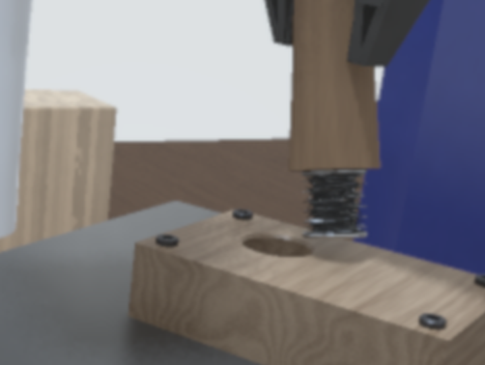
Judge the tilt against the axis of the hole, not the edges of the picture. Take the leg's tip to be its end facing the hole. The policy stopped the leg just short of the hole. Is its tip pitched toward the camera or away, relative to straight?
Its tip is pitched toward the camera.
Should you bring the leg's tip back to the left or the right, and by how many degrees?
The left, 9°
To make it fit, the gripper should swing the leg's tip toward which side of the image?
Left
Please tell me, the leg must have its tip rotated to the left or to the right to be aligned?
To the left.
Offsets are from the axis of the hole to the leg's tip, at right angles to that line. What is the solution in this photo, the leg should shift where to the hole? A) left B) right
A
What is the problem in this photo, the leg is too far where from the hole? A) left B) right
B
